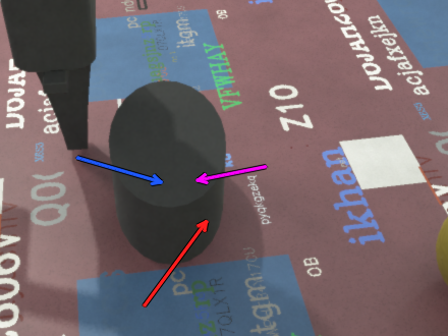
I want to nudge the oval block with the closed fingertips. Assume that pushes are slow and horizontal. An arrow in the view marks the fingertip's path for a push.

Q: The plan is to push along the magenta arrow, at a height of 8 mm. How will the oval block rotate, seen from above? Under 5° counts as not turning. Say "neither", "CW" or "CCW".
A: neither
